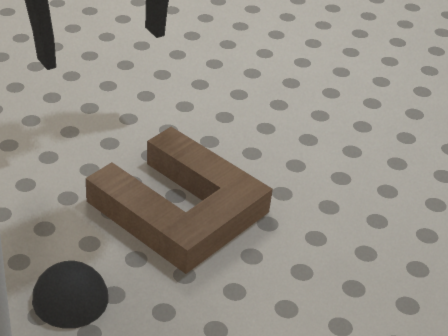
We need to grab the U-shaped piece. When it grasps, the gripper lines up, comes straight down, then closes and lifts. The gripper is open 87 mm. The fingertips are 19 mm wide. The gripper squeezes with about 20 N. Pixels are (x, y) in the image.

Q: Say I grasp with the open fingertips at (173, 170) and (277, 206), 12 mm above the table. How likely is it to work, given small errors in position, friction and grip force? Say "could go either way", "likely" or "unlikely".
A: unlikely
